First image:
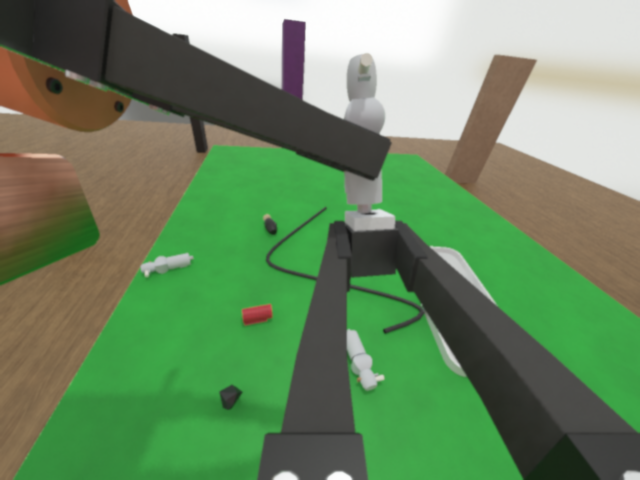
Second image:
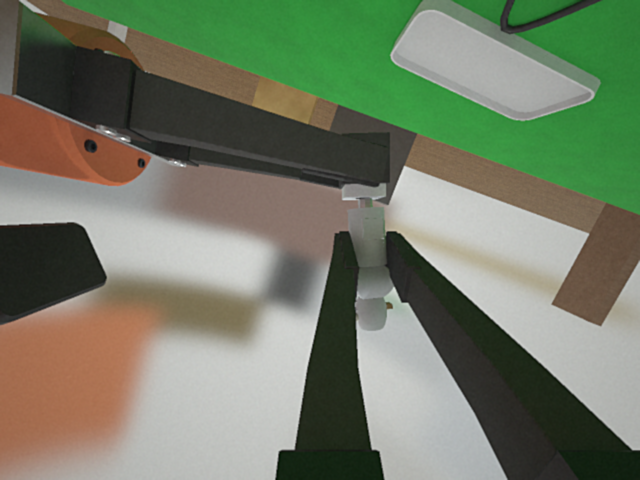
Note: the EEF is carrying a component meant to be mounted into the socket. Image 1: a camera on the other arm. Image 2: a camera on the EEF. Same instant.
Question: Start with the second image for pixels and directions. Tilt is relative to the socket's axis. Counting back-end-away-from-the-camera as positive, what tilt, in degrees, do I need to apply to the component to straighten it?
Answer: 1.6 degrees
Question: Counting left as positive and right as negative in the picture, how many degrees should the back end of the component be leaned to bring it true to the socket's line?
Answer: 2.5°
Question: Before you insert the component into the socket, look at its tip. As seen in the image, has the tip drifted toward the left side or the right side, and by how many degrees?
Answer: The left side, 2.5 degrees
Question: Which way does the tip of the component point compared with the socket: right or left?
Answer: Left
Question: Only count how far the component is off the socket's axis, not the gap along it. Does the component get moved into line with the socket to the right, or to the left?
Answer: left
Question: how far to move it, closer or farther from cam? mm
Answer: farther, 1.7 mm
